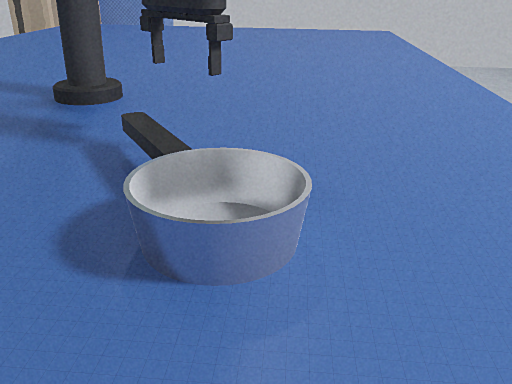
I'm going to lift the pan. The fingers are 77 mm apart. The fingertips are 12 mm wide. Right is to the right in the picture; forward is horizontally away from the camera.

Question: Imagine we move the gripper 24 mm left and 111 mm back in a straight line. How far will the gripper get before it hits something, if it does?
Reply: All the way
